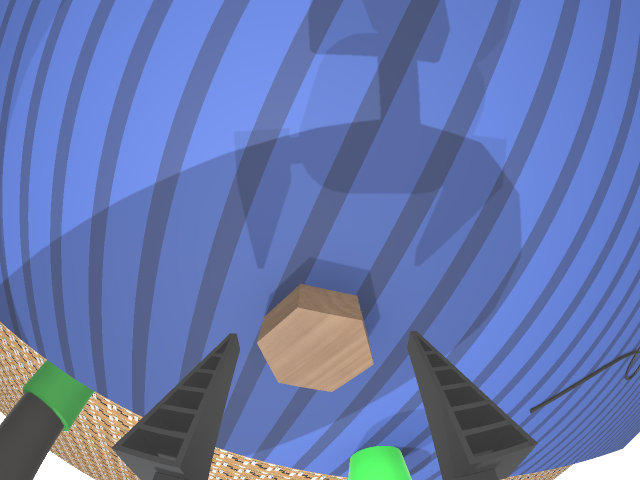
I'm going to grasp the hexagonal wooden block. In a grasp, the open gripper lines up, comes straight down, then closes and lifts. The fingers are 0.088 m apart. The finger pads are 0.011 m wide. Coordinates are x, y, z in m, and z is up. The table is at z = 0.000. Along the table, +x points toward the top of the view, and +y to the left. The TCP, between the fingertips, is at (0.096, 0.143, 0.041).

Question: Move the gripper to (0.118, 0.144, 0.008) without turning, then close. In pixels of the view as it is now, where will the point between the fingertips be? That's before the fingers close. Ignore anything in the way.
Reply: (320, 274)

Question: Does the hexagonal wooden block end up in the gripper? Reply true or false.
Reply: false
